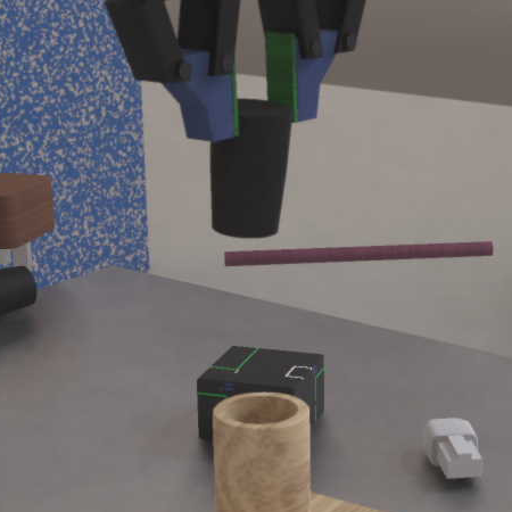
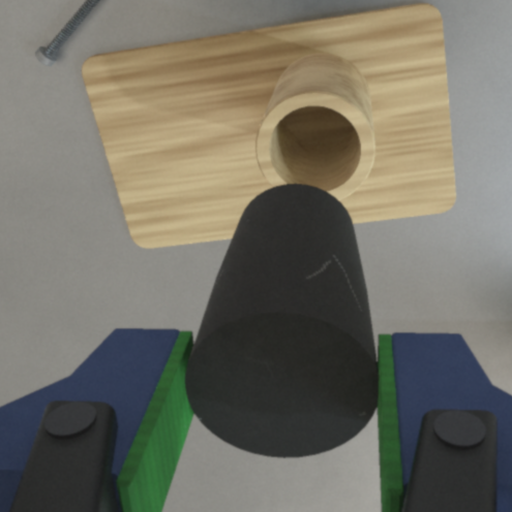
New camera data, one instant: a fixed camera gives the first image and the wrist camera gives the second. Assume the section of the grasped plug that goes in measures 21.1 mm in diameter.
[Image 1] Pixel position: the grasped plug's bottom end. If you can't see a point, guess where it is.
(245,228)
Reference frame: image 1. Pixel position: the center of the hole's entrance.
(261,409)
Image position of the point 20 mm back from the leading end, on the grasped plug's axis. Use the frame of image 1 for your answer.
(249,158)
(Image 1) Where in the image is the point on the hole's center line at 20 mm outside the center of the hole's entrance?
(259,344)
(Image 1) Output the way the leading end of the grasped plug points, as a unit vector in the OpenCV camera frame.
[-0.08, 0.94, 0.33]
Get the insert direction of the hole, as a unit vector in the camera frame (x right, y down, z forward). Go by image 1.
[0.00, 0.95, 0.31]
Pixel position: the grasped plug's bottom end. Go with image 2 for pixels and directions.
(296,235)
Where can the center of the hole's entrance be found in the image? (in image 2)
(314,150)
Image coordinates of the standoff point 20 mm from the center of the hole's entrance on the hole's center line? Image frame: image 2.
(310,182)
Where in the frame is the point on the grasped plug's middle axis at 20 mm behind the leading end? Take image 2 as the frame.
(289,313)
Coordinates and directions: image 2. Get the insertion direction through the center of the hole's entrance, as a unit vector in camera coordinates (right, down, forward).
[0.05, -0.43, 0.90]
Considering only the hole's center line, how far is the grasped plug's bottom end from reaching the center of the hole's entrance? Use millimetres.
53.5 mm
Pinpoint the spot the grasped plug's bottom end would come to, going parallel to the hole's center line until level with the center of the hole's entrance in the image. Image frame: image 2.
(313,131)
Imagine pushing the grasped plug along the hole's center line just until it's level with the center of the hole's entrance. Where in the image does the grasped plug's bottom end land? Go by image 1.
(249,406)
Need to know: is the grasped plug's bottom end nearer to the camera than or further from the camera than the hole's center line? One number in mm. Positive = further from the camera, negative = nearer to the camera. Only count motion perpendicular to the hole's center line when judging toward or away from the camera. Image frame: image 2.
-4.4
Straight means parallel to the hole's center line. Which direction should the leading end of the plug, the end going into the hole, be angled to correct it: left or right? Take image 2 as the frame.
right
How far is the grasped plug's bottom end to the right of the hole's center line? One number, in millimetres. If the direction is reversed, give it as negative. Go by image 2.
-1.0
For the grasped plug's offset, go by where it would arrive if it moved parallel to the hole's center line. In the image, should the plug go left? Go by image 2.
No
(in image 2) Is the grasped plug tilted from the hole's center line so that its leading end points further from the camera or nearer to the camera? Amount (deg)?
4 degrees nearer
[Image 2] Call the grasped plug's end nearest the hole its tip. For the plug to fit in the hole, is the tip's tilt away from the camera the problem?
No
